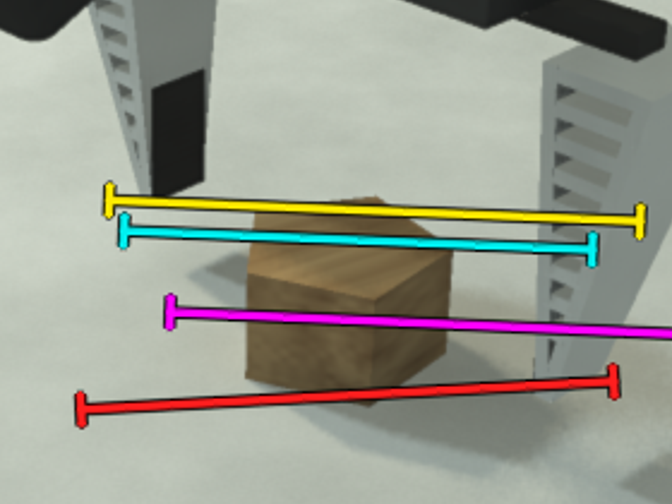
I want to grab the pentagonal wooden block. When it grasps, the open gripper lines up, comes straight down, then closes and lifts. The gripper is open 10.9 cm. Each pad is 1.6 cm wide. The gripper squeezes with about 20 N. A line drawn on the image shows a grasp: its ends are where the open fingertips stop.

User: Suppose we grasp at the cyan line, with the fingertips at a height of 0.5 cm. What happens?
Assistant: The fingers miss it, and close on air.
